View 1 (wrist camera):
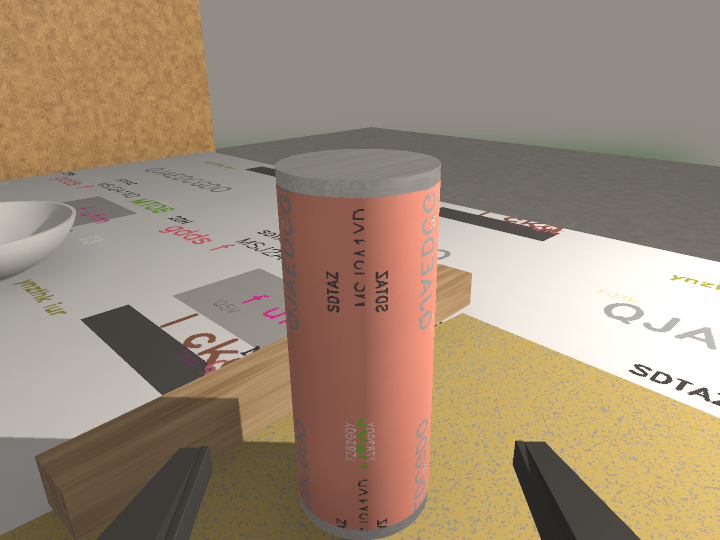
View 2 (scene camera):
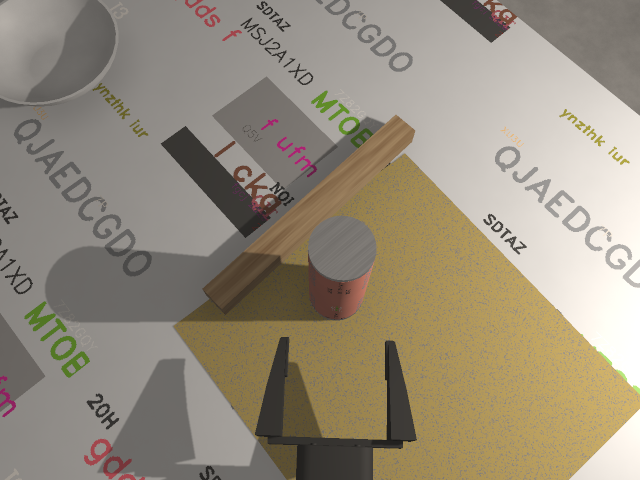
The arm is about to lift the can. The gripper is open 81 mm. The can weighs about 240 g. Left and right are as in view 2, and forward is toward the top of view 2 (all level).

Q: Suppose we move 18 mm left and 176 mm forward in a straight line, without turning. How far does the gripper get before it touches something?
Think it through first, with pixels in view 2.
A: Path of the gripper's tip: (337, 339) to (316, 154)
Height above the table: 67 mm to 67 mm
After 113 mm, the body of the gripper hits the can at (340, 300).
Answer: About 113 mm
